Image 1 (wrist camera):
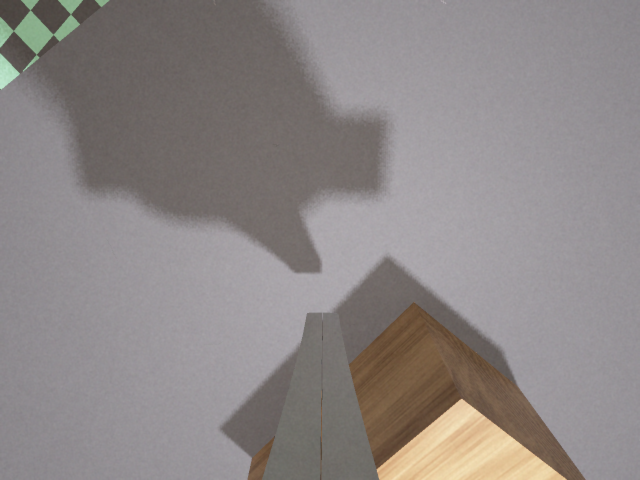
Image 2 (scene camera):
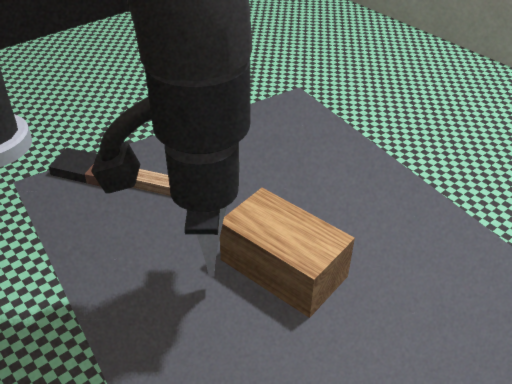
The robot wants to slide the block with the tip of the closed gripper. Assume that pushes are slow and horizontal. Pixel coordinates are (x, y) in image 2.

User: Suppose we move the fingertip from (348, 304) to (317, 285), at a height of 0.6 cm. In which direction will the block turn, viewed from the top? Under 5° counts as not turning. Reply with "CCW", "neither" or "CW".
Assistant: neither
